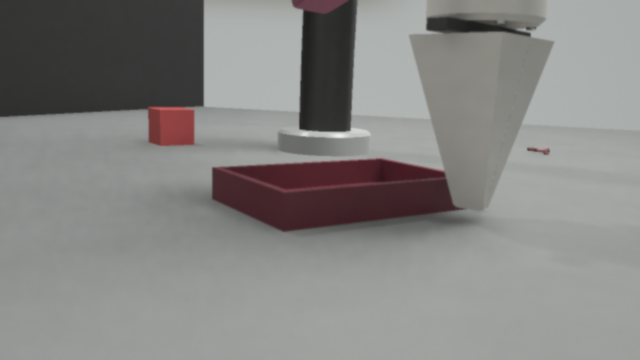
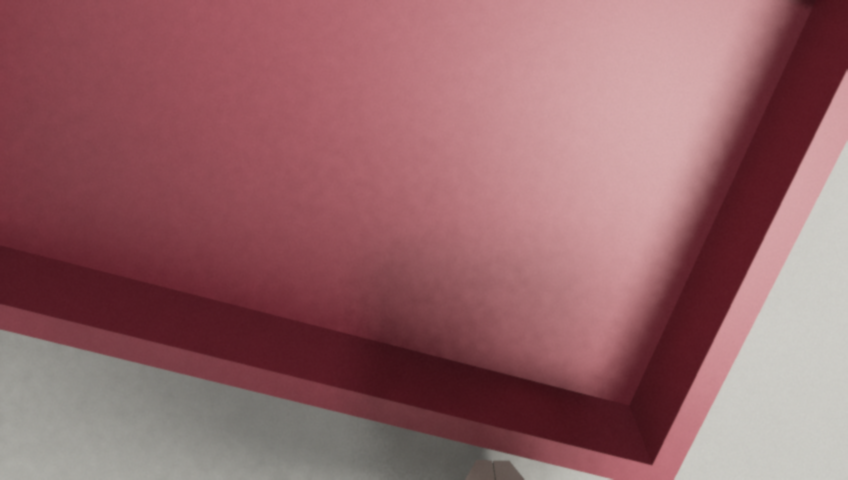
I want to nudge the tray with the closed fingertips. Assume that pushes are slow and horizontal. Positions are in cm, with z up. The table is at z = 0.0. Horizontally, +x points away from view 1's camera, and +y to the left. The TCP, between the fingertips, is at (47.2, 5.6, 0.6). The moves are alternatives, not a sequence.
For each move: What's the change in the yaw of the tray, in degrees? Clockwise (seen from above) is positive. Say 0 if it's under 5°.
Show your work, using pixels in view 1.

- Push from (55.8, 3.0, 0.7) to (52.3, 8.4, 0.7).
Center of mass: (341, 194)
Path: (477, 179) to (401, 186)
The line of the push goes through the center of mass.
That leaves almost no lever to turn it.
Answer: 0

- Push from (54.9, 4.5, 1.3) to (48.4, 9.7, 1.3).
Center of mass: (341, 194)
Path: (456, 170) to (386, 186)
Looking along the push, its line passes 2.8 cm left of the center of mass.
Pushing on the left turns it clockwise.
Answer: 19
